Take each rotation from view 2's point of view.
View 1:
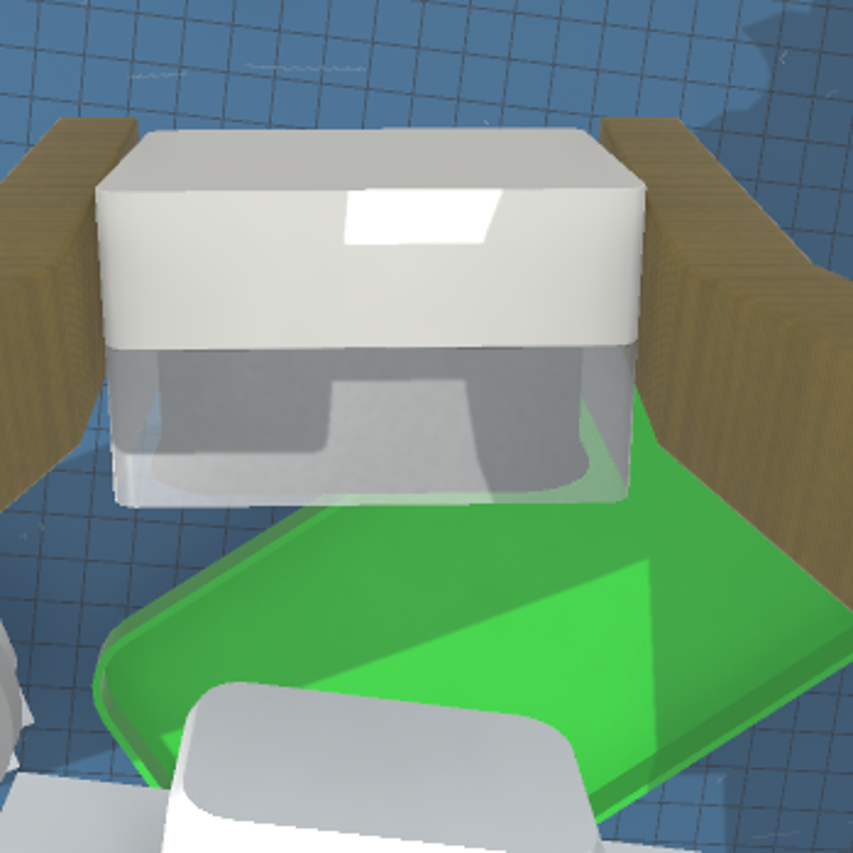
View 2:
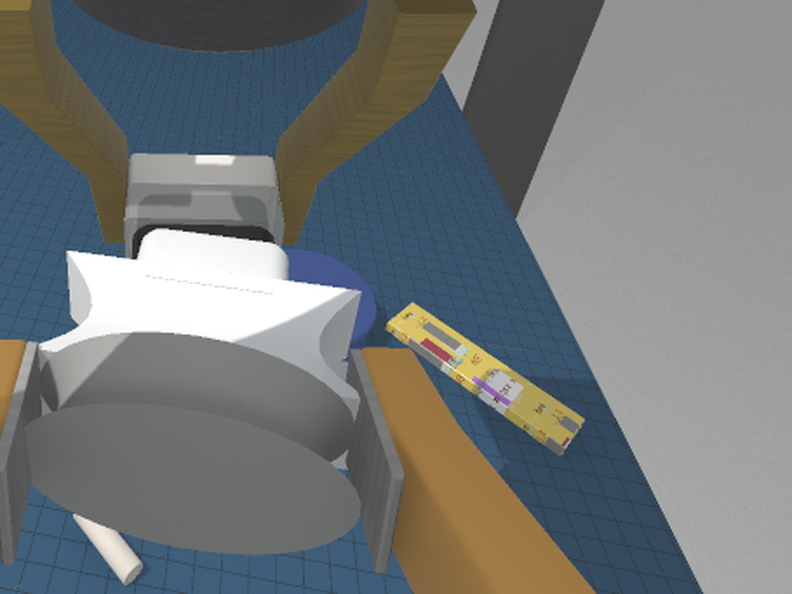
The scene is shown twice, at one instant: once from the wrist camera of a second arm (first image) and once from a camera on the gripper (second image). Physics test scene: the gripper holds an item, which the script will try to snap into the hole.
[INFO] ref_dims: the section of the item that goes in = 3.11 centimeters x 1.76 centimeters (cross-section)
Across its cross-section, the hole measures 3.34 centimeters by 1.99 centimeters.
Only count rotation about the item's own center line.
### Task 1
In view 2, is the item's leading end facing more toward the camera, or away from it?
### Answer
Away
